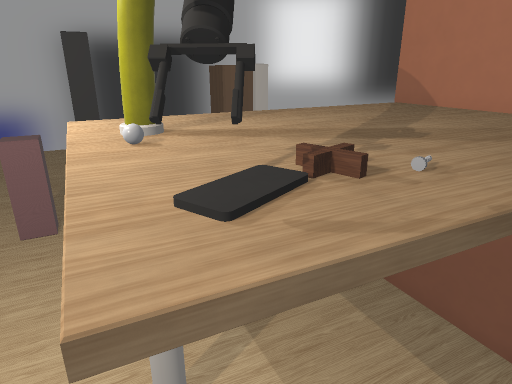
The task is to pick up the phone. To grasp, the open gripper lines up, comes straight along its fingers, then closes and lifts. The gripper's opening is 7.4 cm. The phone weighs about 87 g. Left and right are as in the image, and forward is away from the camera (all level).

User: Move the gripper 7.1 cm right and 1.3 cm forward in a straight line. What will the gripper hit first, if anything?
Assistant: Nothing
